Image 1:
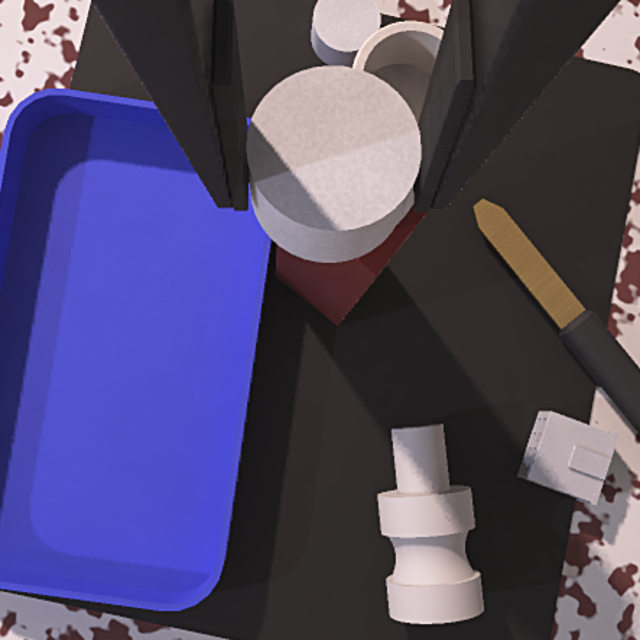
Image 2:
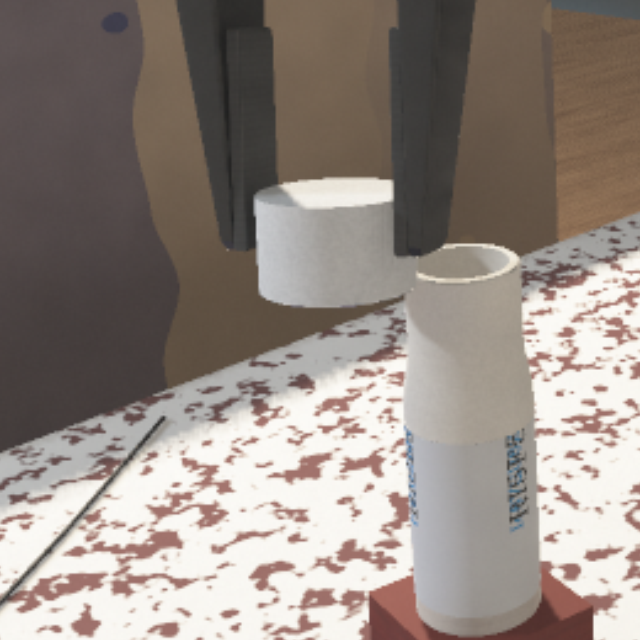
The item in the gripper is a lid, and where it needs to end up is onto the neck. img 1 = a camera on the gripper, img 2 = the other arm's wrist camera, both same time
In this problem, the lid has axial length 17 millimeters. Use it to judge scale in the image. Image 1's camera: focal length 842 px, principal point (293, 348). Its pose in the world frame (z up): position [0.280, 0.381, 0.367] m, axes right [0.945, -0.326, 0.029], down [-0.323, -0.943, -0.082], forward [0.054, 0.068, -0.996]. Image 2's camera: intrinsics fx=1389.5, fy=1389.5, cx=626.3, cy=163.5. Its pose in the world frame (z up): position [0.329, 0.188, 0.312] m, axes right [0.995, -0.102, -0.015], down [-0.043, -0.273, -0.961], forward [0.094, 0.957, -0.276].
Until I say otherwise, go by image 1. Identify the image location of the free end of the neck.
(412, 79)

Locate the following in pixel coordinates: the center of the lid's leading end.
(327, 188)

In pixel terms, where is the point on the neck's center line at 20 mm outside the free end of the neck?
(435, 25)

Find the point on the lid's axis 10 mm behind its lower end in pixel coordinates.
(331, 164)

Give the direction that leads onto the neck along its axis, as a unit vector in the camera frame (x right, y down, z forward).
[-0.03, 0.08, 1.00]

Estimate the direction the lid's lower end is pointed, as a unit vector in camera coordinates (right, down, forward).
[-0.01, 0.19, 0.98]

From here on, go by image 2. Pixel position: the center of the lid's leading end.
(339, 287)

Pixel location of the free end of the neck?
(461, 262)

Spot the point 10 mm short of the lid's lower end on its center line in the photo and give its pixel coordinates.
(336, 230)

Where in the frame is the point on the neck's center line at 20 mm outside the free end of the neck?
(456, 156)

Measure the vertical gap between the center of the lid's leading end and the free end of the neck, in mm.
2

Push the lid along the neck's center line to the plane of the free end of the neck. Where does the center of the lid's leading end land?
(339, 295)

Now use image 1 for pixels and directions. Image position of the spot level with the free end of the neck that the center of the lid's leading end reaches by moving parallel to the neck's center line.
(327, 190)

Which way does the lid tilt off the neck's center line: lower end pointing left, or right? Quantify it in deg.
3 deg right

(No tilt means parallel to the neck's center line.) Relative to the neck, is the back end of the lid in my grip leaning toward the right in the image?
No

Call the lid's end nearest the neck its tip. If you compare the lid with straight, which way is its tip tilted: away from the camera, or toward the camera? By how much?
Toward the camera, 6 degrees

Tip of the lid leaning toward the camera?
Yes

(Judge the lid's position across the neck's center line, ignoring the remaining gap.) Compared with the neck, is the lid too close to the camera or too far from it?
Too close

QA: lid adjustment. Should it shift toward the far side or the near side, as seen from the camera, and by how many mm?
Far side, 24 mm

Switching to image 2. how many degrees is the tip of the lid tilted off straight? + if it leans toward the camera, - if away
+6°
